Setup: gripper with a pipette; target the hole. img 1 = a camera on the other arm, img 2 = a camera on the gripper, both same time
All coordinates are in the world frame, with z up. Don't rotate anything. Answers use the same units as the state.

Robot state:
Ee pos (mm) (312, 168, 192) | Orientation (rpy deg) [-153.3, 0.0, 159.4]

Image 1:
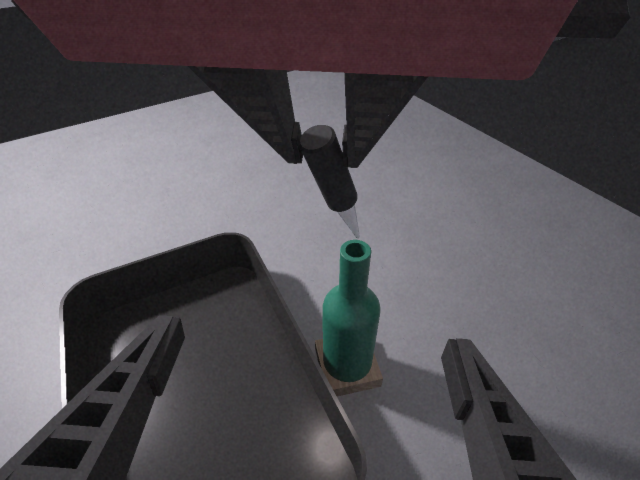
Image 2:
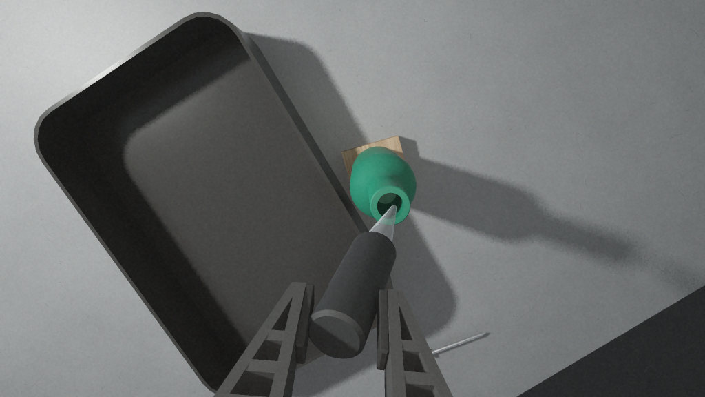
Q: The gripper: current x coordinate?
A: 312
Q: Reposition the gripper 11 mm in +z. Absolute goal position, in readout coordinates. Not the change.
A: (312, 168, 203)
